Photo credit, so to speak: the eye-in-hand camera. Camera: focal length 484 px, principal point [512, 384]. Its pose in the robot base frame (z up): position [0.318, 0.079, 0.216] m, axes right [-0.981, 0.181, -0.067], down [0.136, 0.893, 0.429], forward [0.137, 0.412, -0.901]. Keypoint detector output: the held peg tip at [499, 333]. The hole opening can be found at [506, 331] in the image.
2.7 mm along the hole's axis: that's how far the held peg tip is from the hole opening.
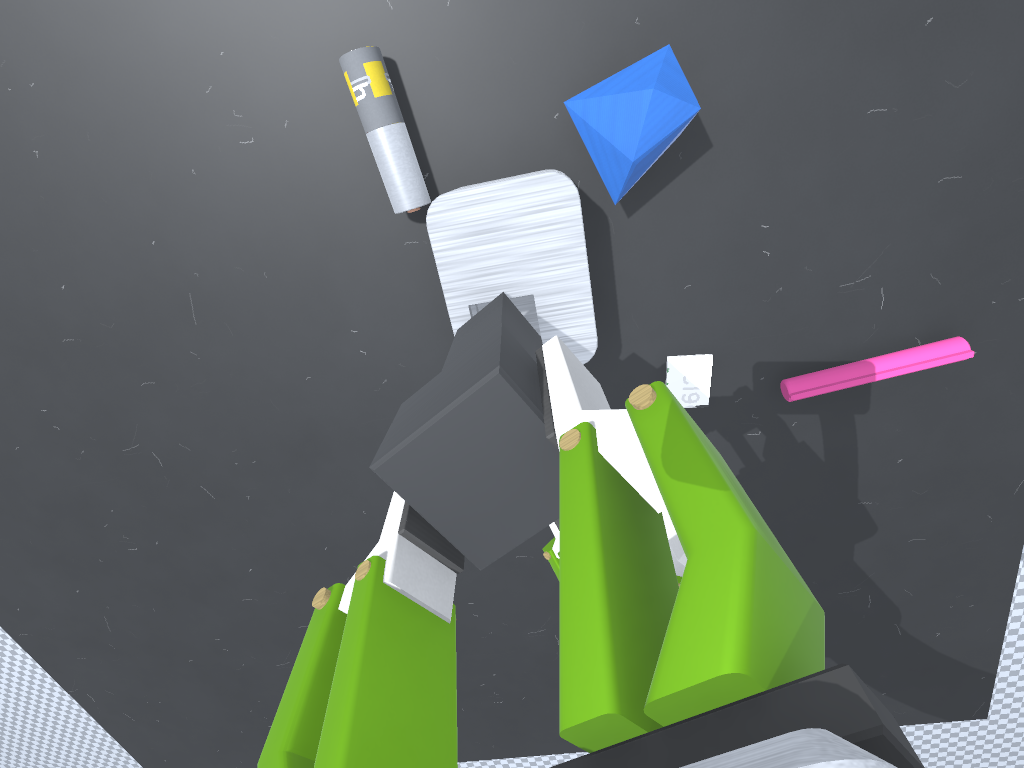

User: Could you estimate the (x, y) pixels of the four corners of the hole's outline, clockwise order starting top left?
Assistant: [468, 305], [533, 294], [544, 356], [482, 365]
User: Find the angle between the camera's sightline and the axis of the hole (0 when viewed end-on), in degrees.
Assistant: 19.7 degrees
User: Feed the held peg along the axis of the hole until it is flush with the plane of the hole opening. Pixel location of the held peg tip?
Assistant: [499, 331]
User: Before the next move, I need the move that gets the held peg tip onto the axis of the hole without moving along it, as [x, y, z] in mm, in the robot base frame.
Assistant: [-3.3, 0.4, 0.0]
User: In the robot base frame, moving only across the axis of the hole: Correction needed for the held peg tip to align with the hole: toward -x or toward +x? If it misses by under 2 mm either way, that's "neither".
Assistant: -x
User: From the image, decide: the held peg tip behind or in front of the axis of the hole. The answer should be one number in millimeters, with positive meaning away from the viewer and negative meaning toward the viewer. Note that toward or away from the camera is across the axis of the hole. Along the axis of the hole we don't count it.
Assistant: 1
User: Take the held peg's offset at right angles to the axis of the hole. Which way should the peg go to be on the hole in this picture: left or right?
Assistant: right
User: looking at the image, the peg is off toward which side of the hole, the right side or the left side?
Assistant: the left side
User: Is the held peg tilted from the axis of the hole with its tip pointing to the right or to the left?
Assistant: Left
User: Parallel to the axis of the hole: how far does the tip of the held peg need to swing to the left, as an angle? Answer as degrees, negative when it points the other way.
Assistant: -3.0
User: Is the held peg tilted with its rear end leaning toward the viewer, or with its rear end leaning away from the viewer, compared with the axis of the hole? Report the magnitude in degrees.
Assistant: Toward, 4.8 degrees
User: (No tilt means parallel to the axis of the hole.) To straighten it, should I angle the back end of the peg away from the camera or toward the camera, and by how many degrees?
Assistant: Away from the camera, 4.8 degrees
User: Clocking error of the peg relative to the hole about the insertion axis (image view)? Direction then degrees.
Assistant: CCW 28.7 deg
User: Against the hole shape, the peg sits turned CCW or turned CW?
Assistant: CCW
